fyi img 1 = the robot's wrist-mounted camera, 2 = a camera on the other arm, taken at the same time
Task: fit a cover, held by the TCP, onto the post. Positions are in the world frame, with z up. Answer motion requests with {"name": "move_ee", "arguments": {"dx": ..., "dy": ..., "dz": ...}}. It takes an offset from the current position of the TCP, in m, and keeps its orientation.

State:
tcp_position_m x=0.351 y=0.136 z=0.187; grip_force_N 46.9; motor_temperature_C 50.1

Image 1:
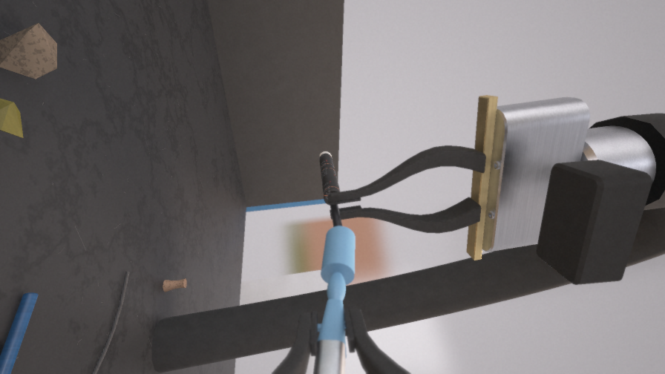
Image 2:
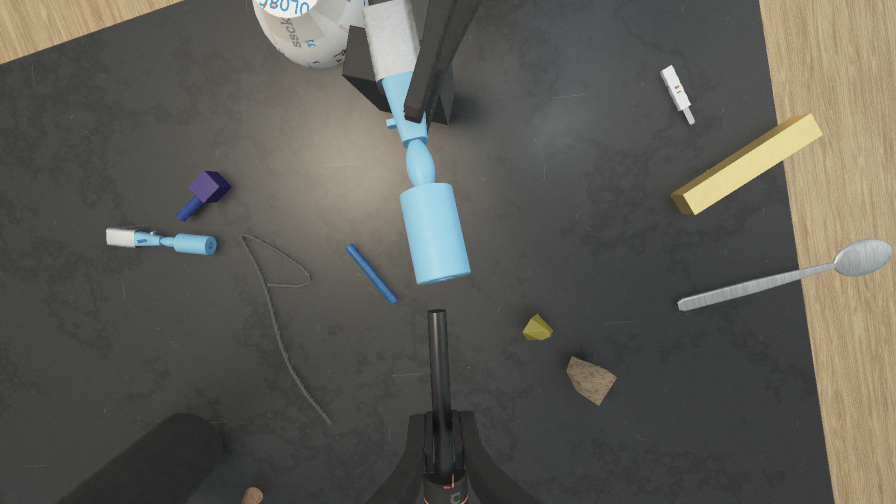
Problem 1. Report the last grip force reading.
46.9 N
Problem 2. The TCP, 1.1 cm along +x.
{"name": "move_ee", "arguments": {"dx": 0.011, "dy": 0.000, "dz": 0.000}}
